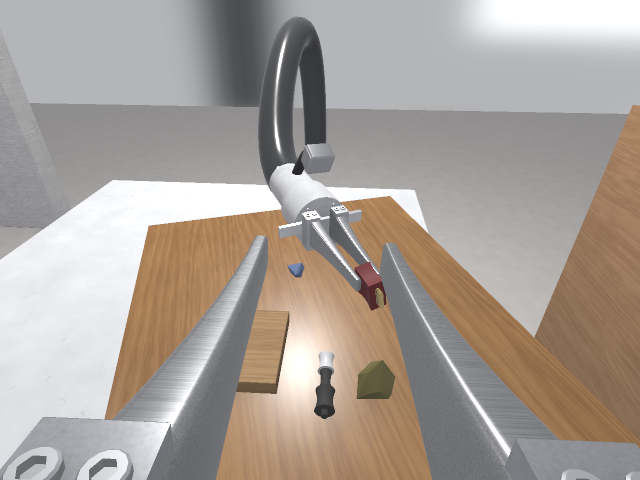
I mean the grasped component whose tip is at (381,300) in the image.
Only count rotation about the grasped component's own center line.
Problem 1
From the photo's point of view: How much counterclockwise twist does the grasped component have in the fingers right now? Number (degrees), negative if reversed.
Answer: 11
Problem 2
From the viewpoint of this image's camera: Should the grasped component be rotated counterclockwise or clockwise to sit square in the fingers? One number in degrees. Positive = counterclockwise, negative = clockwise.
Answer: -11
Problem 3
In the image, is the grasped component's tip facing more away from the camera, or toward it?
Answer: toward
